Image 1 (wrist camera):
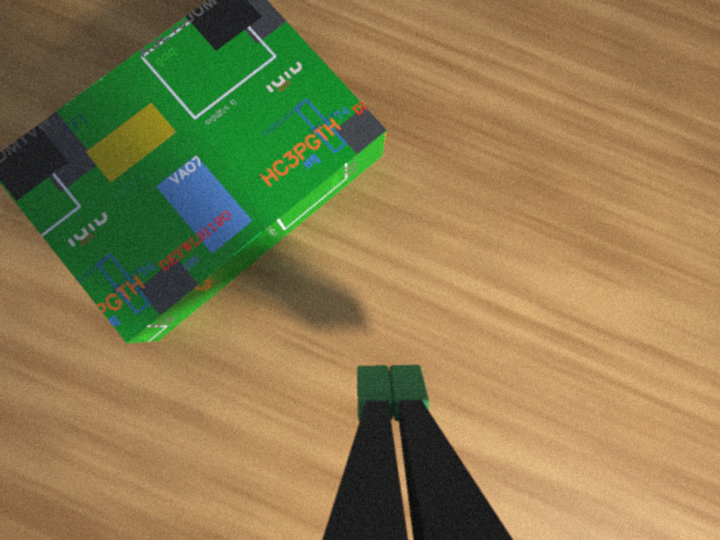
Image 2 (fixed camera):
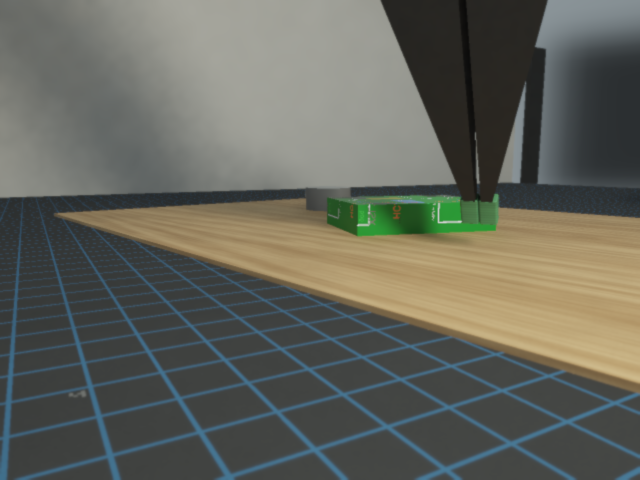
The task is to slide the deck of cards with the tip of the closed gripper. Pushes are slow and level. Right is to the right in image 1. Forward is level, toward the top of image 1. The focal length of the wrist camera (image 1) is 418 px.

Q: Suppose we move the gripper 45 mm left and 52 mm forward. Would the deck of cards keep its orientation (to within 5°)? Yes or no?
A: Yes

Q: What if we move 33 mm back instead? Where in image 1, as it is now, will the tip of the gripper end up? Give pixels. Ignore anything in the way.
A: (389, 498)

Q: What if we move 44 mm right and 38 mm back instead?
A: (551, 517)
